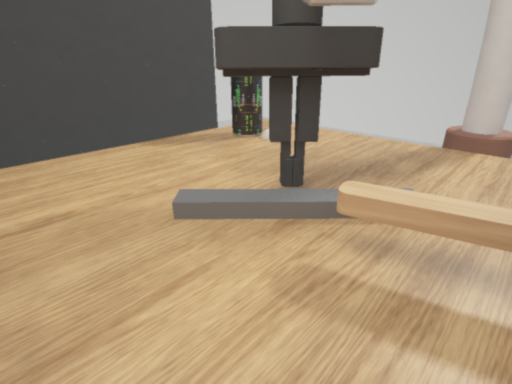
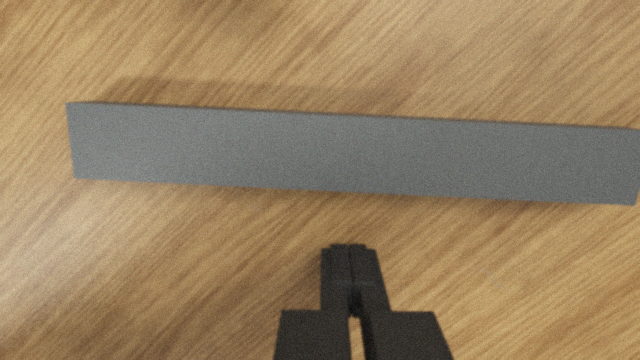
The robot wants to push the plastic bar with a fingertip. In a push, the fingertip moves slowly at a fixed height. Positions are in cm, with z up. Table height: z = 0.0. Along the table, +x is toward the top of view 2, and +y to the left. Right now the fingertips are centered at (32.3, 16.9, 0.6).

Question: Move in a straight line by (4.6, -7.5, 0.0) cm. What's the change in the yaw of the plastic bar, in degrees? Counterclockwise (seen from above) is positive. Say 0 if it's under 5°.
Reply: 12

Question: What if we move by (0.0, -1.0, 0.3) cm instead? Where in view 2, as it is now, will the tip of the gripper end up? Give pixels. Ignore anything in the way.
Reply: (372, 263)
